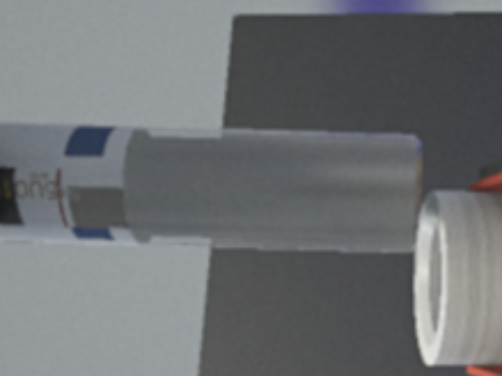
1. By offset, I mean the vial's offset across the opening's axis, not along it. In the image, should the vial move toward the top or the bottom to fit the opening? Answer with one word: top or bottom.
bottom

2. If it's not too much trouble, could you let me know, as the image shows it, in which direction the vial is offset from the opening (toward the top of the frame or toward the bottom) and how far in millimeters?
Toward the top of the frame, 16 mm

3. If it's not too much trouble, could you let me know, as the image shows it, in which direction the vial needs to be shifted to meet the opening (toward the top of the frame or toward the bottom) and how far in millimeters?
Toward the bottom of the frame, 16 mm

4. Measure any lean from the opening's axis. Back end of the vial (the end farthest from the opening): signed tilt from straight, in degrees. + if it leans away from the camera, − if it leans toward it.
5°

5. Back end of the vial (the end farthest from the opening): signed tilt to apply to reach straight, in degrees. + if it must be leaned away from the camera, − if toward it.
-5°
